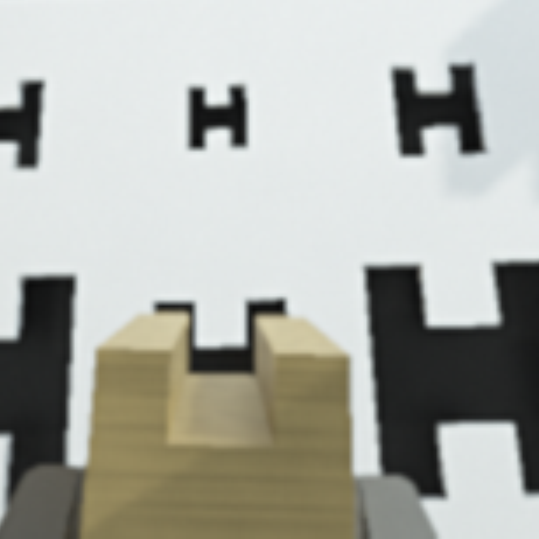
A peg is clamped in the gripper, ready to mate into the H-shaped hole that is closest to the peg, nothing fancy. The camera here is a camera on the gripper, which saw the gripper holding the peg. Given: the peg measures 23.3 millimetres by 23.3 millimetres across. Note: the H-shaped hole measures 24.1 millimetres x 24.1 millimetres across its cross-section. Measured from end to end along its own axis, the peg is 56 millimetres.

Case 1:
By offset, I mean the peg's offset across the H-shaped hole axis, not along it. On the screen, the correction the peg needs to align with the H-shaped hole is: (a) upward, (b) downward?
(a) upward
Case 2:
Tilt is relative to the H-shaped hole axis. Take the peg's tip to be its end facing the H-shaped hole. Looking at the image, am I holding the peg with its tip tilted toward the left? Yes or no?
Yes
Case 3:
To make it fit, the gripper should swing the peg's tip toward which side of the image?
Right
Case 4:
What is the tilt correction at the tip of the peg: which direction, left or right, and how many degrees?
Right, 3°
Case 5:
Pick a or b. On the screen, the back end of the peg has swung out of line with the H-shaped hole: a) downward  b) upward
a
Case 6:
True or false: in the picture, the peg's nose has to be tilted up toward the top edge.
False
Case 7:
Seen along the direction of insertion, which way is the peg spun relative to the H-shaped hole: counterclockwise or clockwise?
It's spun clockwise.
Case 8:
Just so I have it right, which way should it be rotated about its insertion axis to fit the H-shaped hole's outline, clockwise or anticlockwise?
Anticlockwise
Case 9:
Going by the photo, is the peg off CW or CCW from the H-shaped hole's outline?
It's off 3° CW.
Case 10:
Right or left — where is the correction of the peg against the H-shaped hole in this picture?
Left
